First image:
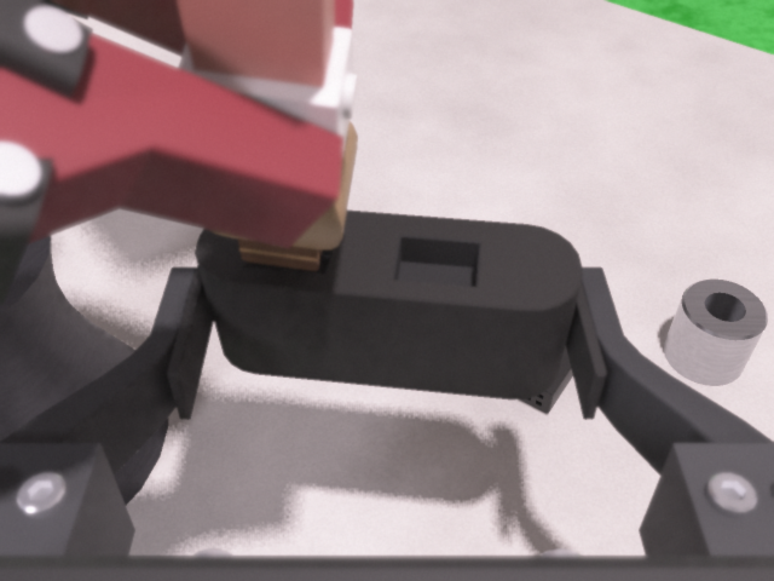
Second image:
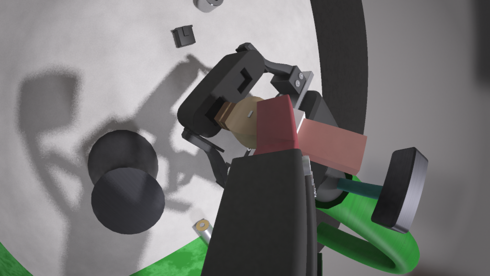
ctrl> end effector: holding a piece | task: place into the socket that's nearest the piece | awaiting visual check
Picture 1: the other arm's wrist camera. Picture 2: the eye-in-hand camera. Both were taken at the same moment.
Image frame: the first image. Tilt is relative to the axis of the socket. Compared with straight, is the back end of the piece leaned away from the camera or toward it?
Toward the camera

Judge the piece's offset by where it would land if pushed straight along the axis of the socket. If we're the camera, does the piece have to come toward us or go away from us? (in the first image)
away from us

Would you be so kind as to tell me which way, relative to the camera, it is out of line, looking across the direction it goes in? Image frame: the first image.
Toward the camera

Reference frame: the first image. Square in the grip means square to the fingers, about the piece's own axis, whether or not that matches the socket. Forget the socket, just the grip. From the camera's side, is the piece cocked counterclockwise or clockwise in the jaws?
clockwise

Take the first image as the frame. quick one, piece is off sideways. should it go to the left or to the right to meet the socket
to the right
